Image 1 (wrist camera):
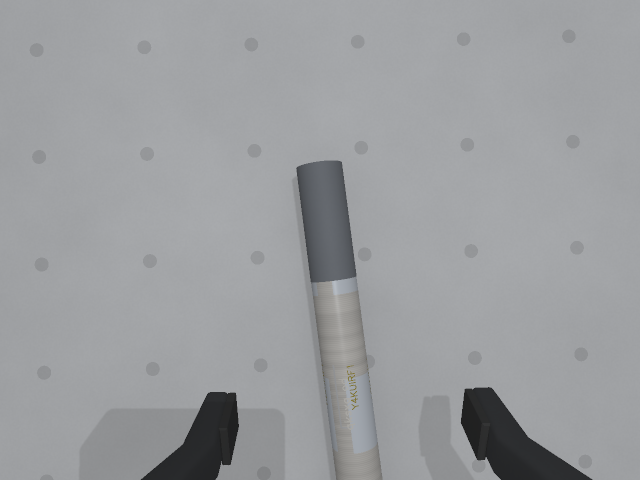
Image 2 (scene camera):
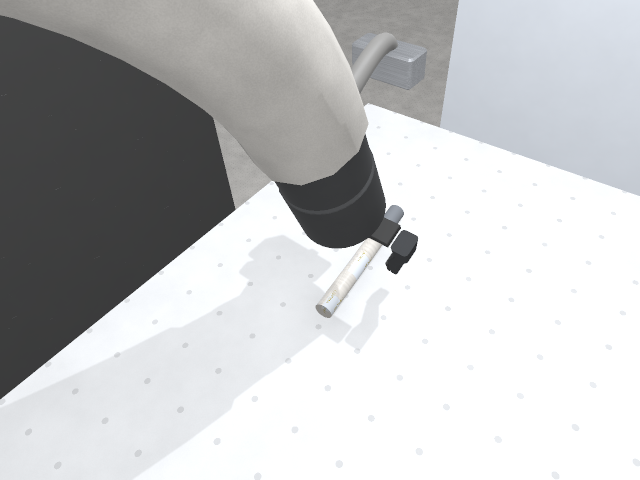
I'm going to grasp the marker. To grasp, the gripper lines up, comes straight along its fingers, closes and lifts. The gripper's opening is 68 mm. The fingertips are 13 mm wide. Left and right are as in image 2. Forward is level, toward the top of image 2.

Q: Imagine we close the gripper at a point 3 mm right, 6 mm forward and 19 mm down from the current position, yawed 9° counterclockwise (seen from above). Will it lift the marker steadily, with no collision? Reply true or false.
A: true
